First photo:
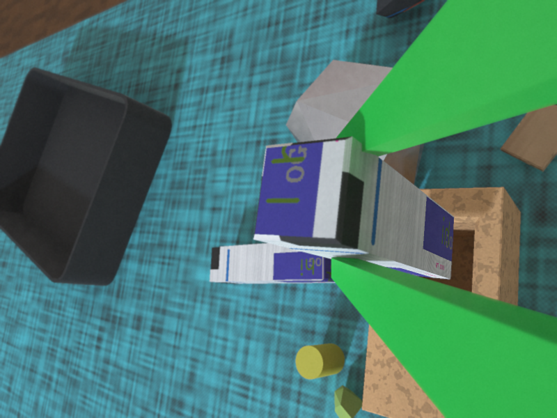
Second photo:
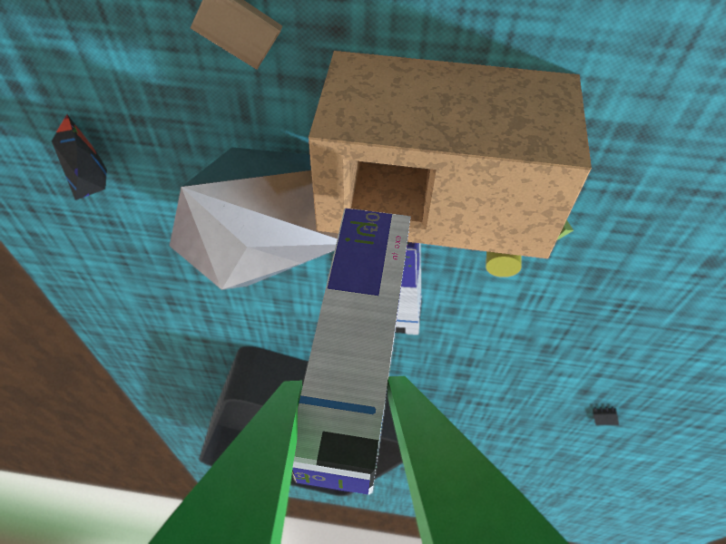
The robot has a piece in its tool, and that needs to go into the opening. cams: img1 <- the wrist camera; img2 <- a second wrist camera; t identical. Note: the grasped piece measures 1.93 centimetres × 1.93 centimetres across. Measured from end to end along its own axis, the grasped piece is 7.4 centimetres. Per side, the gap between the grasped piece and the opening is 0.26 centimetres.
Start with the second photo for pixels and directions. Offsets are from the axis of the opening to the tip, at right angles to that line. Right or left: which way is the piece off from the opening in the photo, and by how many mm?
Left, 1.5 mm
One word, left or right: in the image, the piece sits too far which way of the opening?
left
